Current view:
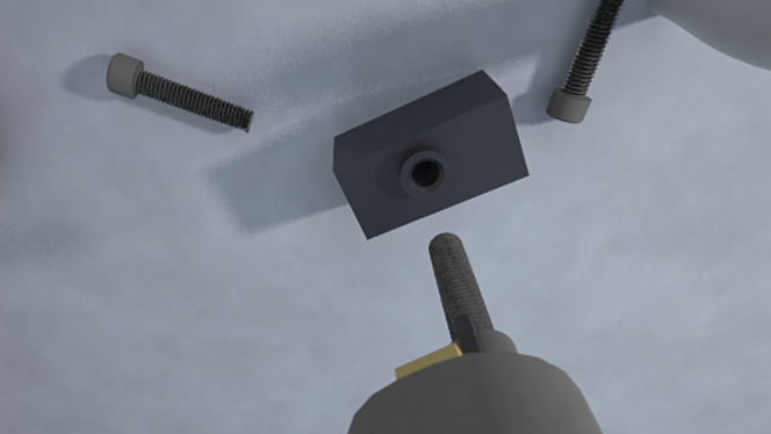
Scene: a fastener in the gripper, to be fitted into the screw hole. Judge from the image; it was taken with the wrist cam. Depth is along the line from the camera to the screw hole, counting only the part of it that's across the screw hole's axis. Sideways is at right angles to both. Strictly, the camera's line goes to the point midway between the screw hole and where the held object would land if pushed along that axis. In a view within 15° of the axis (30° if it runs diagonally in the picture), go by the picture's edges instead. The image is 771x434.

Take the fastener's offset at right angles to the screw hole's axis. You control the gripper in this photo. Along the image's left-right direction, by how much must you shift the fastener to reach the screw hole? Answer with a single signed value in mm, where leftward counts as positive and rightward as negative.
-1.5 mm
